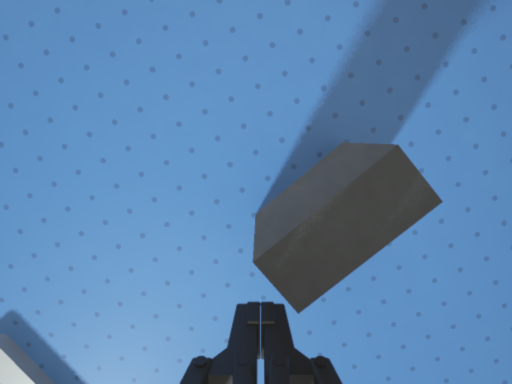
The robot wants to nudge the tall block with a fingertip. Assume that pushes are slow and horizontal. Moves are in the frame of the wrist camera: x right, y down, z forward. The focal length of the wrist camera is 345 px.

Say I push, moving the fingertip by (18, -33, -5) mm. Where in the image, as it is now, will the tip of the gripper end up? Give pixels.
(299, 251)

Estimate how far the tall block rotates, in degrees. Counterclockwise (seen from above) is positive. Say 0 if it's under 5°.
0
